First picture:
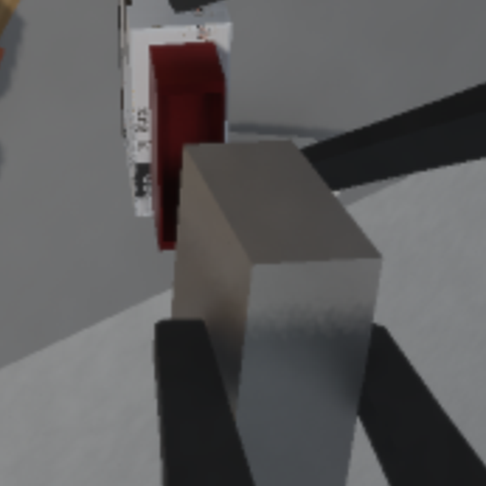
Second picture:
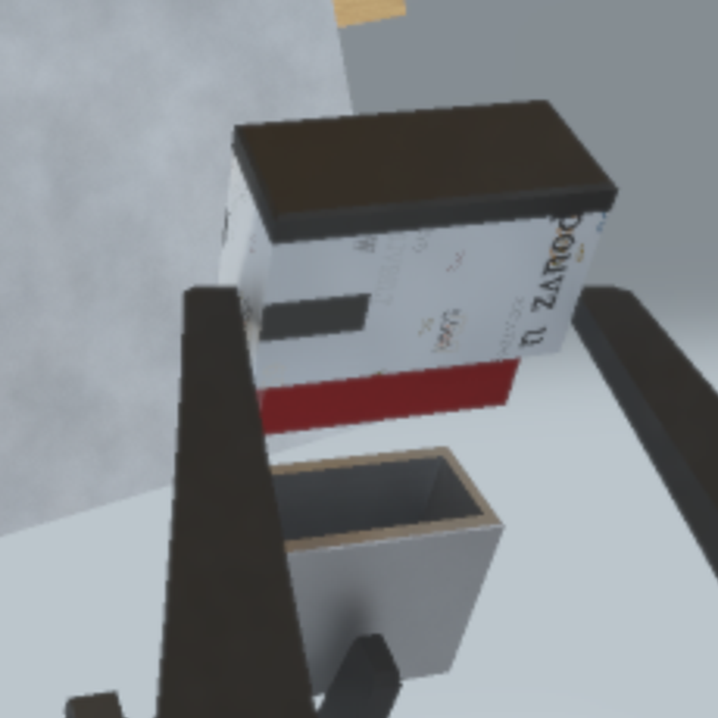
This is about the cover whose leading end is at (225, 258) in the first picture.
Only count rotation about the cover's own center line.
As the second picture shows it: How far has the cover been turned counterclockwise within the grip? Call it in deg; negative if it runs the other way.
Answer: 0
